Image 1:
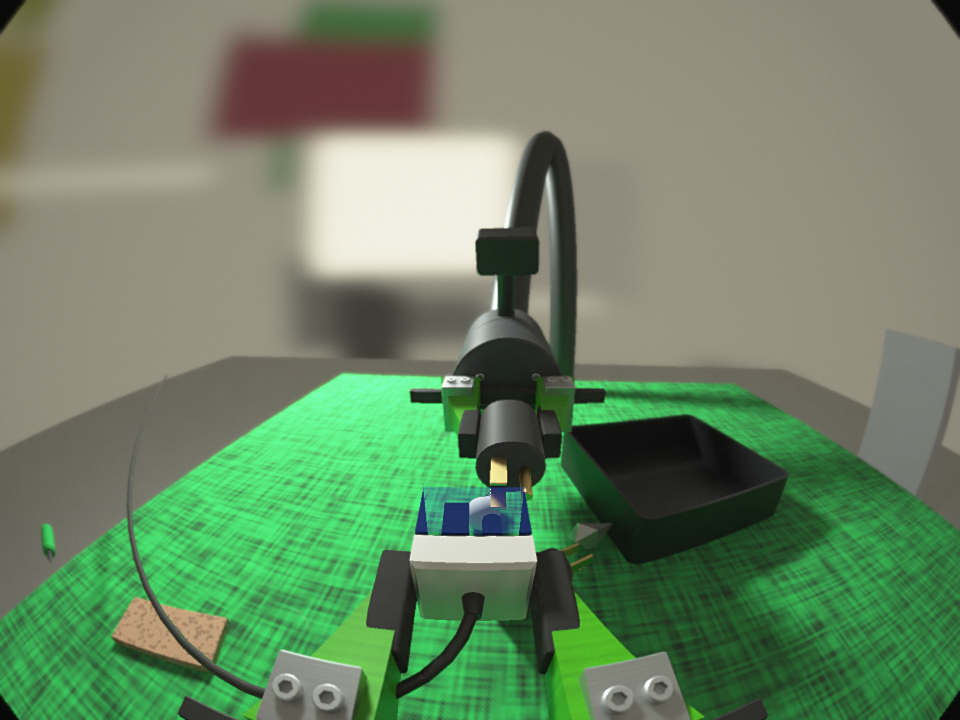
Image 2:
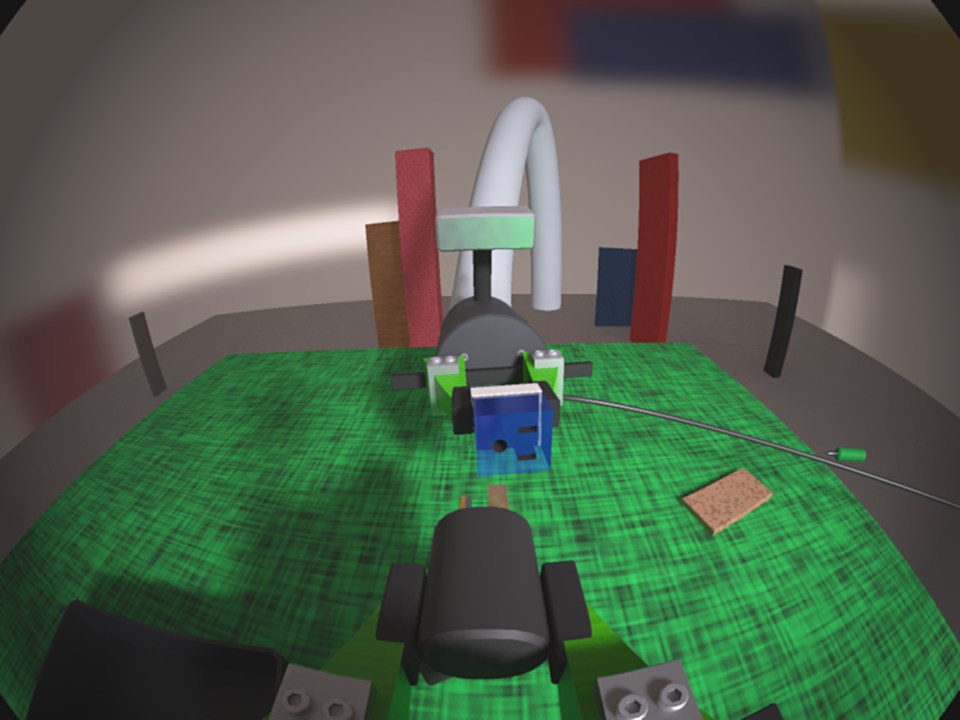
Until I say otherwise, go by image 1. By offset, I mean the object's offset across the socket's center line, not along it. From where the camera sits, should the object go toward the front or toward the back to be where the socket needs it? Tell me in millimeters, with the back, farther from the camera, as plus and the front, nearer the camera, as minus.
-10 mm

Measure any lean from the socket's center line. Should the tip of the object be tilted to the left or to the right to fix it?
The tip should be tilted to the right.

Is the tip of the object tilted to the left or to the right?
The tip is tilted to the left.

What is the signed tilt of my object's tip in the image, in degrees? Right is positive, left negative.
-4°

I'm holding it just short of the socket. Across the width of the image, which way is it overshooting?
To the right.
